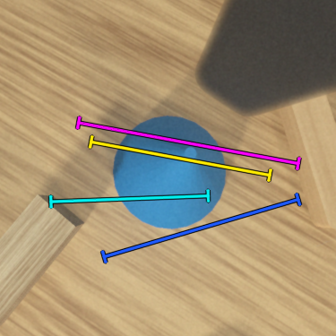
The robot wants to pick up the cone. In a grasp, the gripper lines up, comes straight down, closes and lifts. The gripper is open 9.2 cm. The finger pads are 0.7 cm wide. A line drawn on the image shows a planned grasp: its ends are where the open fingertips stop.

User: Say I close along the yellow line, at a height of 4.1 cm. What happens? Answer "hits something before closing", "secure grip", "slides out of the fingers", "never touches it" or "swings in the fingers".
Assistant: secure grip
